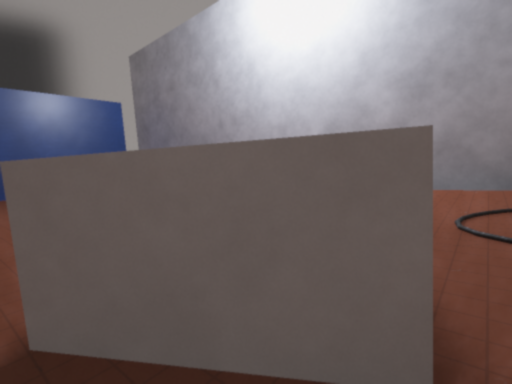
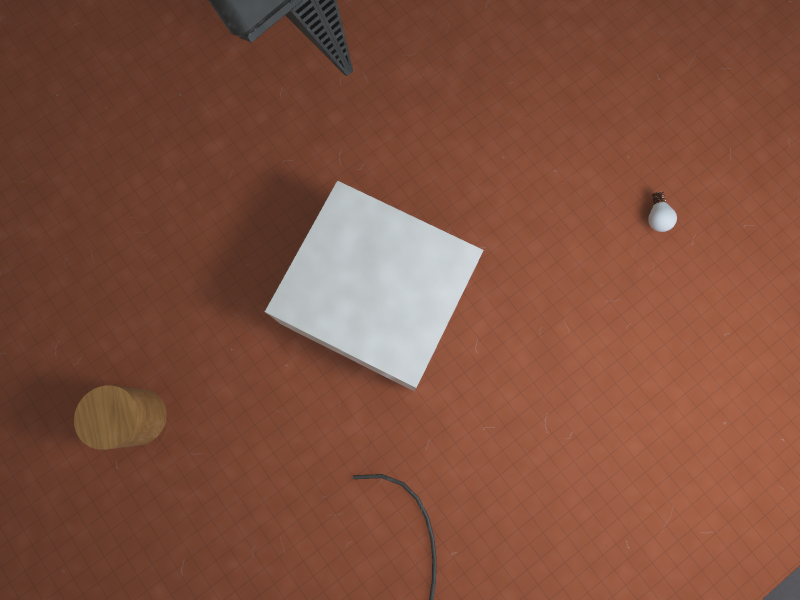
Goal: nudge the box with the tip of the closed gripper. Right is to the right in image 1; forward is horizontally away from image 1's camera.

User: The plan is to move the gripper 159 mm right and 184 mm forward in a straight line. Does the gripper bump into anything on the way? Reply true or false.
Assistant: false
